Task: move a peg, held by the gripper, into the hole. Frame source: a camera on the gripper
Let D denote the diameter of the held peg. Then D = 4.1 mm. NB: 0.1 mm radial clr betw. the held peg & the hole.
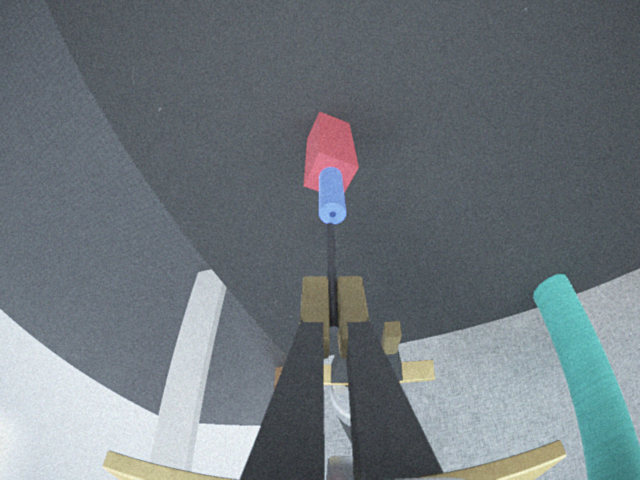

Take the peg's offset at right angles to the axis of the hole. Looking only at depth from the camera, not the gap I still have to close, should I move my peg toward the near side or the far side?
Toward the far side.
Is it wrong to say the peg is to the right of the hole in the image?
Yes
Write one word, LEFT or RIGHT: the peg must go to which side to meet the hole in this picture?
RIGHT
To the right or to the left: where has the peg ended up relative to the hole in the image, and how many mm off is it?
To the left, 1.6 mm
